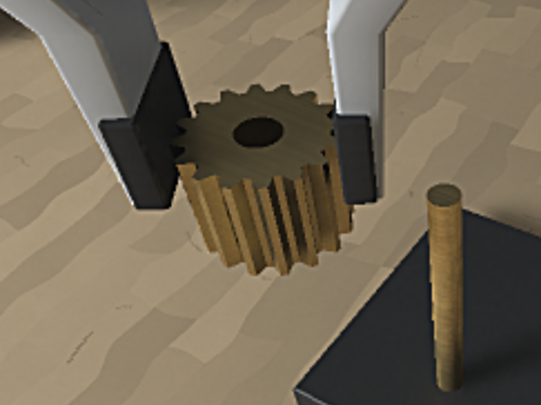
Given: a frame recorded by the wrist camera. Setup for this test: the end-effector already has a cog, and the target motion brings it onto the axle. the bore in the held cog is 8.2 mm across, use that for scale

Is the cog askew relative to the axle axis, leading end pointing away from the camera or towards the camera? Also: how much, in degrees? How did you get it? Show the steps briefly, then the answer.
Leading end at (279, 219)
20 mm back along its center line: (258, 132)
If it were straight, that would be at (255, 130)
The difference has a component of 2.8 px towards the camera
At about 3.59 px/mm, that's 2.8 / 3.59 = 0.8 mm
Its tail end leans asin(0.8 / 20) = 2° that way, so its leading end points away from the camera
Answer: away, 2°
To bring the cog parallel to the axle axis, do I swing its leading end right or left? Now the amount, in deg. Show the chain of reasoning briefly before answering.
Leading end at (279, 219)
20 mm back along its center line: (258, 132)
If it were straight, that would be at (255, 130)
The difference has a component of 3.6 px right
At about 6.35 px/mm, that's 3.6 / 6.35 = 0.6 mm
Its tail end leans asin(0.6 / 20) = 2° that way, so its leading end points left
Answer: right, 2°
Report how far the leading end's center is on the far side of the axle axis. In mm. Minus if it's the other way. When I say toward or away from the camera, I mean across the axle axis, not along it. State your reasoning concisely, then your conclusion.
Leading end at (279, 219), axle at (444, 195)
Gap along the axis ≈ 1.8 mm
Pushed straight on, it lands at (281, 227)
Its miss has a component of 10.9 px towards the camera
Scale that way ≈ 3.49 px/mm
Offset = 10.9 / 3.49 = 3.1 mm
Answer: -3.1
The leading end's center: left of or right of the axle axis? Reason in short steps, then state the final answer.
Leading end at (279, 219), axle at (444, 195)
Gap along the axis ≈ 1.8 mm
Pushed straight on, it lands at (281, 227)
Its miss has a component of 165.3 px left
Scale that way ≈ 5.28 px/mm
Offset = 165.3 / 5.28 = 31.3 mm
Answer: left
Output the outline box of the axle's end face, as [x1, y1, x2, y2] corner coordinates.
[426, 183, 461, 206]
